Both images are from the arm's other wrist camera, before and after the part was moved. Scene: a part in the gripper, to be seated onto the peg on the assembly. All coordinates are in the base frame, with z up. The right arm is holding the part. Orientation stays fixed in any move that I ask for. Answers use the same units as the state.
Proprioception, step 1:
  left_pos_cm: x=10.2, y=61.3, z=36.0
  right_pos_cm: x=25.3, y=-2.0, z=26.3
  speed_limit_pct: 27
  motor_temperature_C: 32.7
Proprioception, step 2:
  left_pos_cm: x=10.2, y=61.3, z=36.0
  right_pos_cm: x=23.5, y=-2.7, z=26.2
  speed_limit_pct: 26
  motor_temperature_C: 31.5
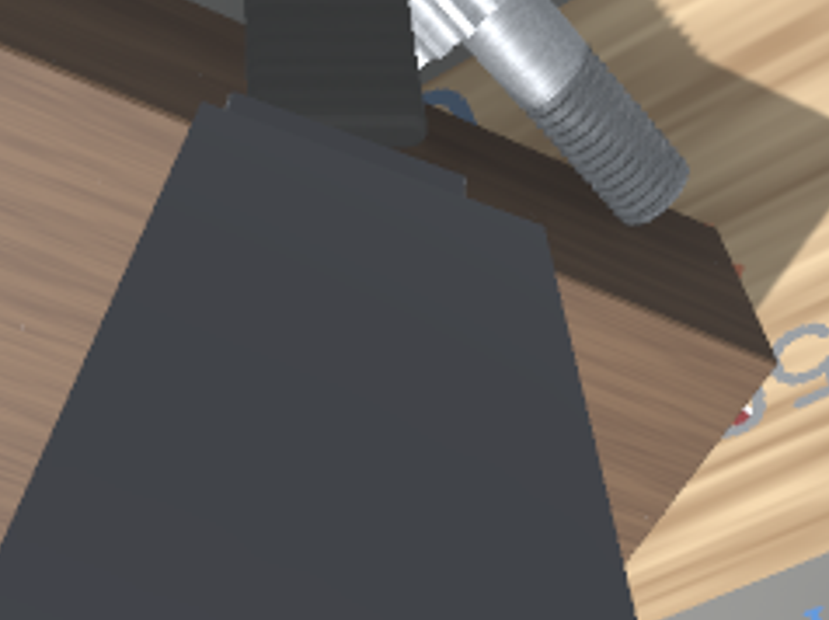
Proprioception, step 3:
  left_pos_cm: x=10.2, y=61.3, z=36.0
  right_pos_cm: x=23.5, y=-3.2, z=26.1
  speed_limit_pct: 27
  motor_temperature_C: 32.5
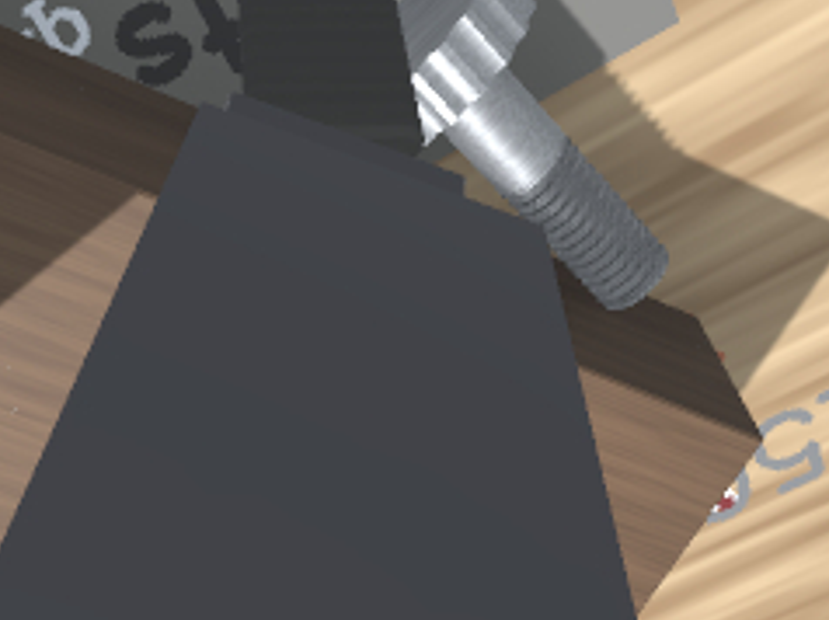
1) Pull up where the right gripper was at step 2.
x=23.5, y=-2.7, z=26.2
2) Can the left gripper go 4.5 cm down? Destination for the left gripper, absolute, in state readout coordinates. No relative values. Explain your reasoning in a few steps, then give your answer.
Now at x=10.2, y=61.3, z=36.0
Move by x=0.0, y=0.0, z=-4.5
x: 10.2 + 0.0 = 10.2
y: 61.3 + 0.0 = 61.3
z: 36.0 - 4.5 = 31.5
So: x=10.2, y=61.3, z=31.5
